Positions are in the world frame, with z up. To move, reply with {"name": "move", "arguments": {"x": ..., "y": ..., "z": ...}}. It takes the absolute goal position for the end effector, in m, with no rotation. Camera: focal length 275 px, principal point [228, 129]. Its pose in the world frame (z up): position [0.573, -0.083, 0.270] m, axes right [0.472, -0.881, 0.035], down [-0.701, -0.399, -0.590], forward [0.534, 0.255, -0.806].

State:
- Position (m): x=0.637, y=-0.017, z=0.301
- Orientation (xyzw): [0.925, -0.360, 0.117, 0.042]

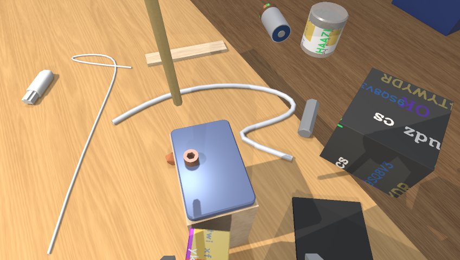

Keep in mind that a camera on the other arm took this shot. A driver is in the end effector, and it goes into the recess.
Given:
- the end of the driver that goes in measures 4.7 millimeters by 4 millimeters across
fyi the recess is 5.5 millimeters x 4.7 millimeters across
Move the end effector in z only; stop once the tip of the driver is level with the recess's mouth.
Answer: {"name": "move", "arguments": {"x": 0.637, "y": -0.017, "z": 0.247}}
